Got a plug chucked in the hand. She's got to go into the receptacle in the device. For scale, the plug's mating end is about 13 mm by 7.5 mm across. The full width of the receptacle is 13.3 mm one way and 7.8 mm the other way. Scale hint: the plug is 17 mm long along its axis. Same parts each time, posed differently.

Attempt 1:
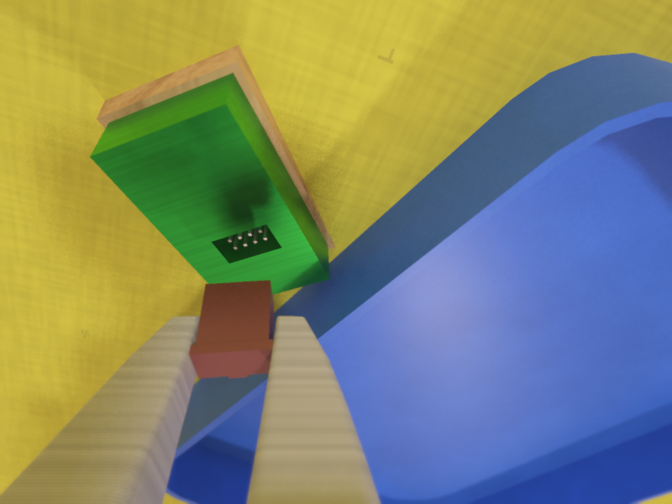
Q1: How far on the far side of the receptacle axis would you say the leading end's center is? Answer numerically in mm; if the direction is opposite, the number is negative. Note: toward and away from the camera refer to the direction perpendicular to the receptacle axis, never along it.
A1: 3.2
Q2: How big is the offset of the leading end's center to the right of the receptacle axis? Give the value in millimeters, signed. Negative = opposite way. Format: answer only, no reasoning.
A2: -0.1
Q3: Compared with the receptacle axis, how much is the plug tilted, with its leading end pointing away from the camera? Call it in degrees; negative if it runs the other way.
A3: 2.8
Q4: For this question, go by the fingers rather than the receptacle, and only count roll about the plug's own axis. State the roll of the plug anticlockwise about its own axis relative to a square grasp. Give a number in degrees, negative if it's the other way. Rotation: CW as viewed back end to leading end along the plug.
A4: -0.1
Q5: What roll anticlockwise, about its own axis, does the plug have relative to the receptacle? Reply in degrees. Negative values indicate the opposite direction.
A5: -20.2
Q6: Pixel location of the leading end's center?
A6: (240, 292)
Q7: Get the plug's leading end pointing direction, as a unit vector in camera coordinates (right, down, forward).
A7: [-0.09, -0.70, 0.71]

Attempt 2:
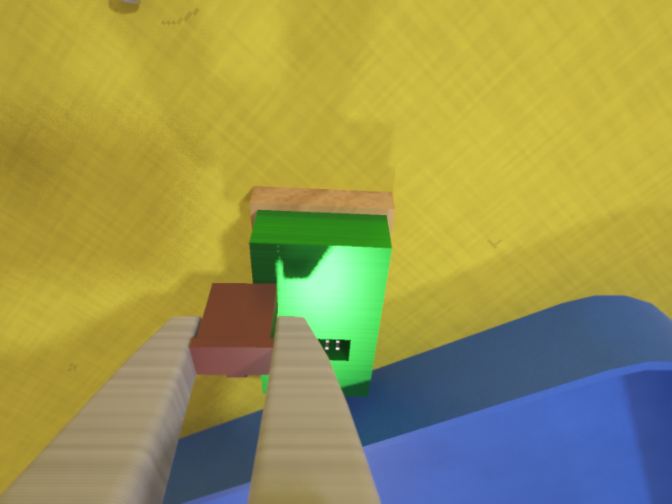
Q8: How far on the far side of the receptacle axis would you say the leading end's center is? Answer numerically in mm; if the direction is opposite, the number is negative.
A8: -15.5
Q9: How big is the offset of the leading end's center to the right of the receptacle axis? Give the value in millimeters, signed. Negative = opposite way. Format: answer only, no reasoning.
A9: -17.9
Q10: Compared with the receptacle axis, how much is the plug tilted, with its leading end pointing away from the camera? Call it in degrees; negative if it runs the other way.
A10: -0.5
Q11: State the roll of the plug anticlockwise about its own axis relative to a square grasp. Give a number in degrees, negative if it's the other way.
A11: -2.2
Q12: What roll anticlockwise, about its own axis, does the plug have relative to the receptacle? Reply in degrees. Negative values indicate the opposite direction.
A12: 0.7
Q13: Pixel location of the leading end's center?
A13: (246, 295)
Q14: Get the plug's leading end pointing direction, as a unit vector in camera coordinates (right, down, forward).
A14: [-0.02, -0.63, 0.78]

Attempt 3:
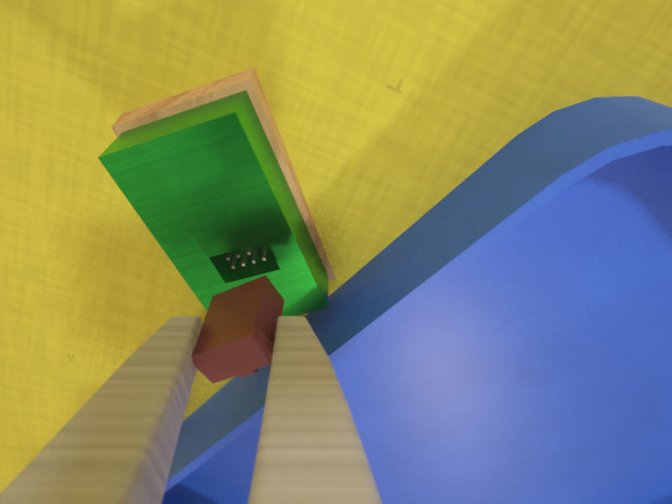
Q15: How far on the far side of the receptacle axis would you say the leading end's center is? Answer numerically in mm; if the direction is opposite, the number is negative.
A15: 3.4
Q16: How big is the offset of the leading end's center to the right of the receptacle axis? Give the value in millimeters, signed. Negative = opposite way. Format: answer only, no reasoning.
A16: 2.4
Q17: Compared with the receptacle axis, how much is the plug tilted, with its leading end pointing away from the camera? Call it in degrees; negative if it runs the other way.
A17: 1.6
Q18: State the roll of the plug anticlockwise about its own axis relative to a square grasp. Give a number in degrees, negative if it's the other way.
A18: 26.5
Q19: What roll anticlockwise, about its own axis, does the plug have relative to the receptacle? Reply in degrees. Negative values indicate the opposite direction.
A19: 8.6
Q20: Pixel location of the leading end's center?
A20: (248, 296)
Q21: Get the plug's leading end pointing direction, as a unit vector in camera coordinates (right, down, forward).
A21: [0.01, -0.59, 0.81]

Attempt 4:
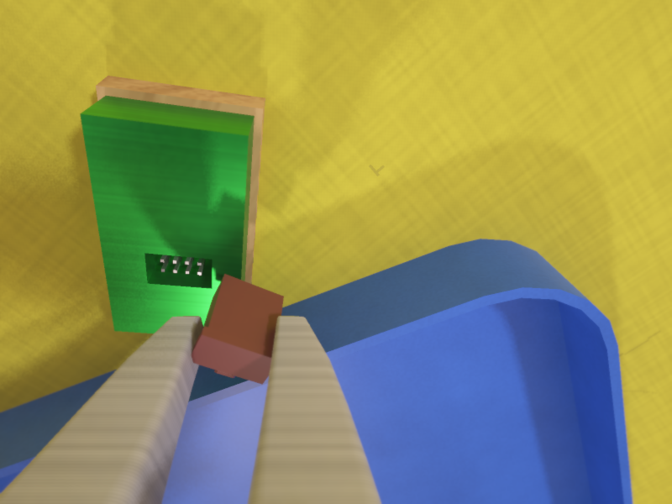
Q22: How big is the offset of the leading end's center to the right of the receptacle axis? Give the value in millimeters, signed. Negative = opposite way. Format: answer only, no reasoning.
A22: 14.8
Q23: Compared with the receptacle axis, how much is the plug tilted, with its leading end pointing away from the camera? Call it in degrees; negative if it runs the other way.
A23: -4.9
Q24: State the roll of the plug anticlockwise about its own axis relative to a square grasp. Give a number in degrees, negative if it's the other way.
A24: -28.5
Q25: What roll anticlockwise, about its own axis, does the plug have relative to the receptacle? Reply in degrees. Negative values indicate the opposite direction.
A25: -19.3
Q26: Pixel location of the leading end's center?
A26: (248, 295)
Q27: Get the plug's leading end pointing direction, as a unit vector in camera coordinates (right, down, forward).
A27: [0.00, -0.61, 0.79]

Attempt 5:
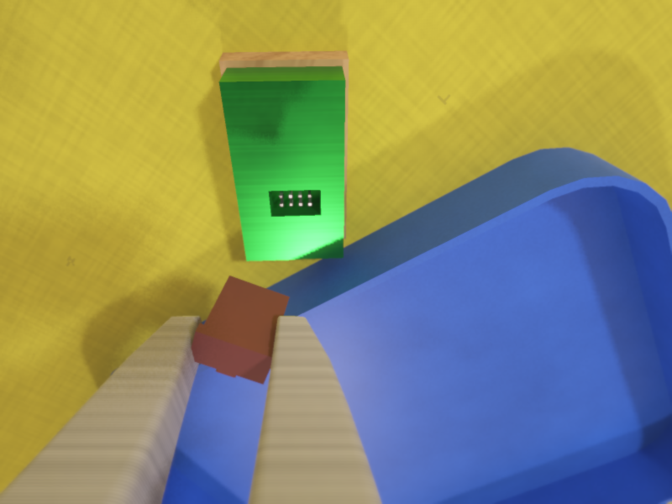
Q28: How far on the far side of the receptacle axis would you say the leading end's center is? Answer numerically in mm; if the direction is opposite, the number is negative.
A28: 5.8
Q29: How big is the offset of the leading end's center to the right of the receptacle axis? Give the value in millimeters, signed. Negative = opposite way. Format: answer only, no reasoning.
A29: -7.1
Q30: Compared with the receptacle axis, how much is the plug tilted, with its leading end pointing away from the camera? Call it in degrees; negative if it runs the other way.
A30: 0.8
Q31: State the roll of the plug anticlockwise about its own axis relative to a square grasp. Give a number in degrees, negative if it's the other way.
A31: -20.3
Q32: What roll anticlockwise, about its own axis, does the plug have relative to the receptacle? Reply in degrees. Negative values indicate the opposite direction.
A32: -20.3
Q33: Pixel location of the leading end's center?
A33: (255, 297)
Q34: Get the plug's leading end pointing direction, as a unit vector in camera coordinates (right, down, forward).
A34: [0.12, -0.56, 0.82]
